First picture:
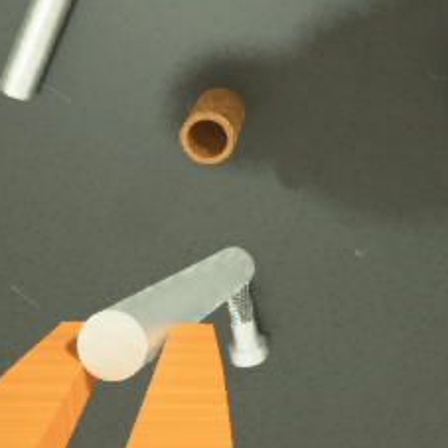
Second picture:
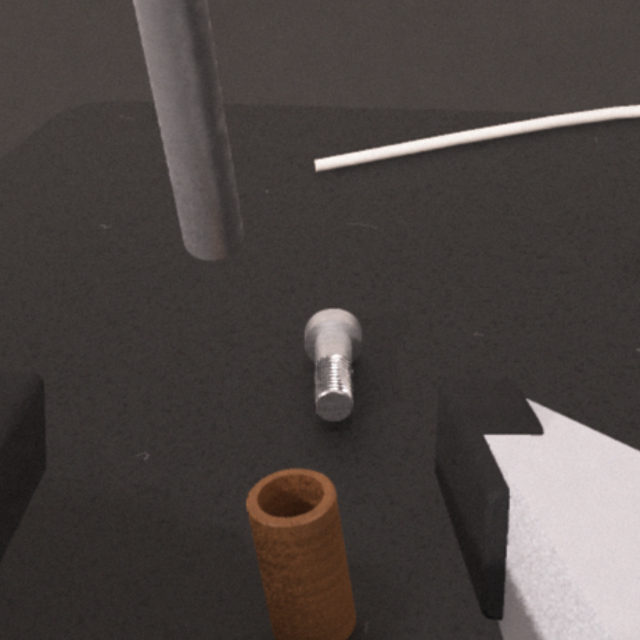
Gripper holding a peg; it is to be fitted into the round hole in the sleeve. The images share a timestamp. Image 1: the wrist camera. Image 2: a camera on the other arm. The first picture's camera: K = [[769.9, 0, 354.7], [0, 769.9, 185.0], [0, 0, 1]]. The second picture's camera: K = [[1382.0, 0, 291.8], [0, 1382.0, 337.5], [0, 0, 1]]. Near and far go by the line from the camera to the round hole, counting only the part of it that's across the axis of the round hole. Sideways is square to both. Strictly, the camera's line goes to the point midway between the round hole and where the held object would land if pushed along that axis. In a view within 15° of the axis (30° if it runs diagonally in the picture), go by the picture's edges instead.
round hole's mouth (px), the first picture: (207, 138)
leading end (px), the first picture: (233, 267)
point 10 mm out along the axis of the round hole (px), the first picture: (201, 150)
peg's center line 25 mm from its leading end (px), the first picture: (205, 285)
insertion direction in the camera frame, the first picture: [-0.04, -0.35, 0.94]
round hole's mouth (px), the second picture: (290, 495)
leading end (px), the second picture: (213, 237)
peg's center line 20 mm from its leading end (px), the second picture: (197, 146)
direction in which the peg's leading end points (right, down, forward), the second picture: [0.08, 0.62, 0.78]
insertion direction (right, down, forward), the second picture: [0.14, 0.83, 0.53]
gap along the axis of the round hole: 3.68 cm
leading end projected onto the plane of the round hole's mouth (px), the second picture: (250, 423)
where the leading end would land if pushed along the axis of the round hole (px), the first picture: (248, 207)

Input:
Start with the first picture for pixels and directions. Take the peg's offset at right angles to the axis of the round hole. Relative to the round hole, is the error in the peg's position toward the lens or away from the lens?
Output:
Away from the lens

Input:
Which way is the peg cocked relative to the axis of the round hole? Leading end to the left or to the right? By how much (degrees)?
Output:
12 degrees right

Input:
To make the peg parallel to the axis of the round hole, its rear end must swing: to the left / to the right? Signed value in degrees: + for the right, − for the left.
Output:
12

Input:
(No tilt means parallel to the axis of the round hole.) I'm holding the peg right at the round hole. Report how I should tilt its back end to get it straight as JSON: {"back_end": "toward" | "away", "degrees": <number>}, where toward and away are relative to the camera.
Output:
{"back_end": "away", "degrees": 15}

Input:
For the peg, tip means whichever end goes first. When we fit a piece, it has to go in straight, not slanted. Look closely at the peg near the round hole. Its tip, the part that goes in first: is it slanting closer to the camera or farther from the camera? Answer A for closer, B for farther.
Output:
B

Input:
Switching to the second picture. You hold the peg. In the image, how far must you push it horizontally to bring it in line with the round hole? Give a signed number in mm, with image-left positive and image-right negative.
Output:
-4.3 mm
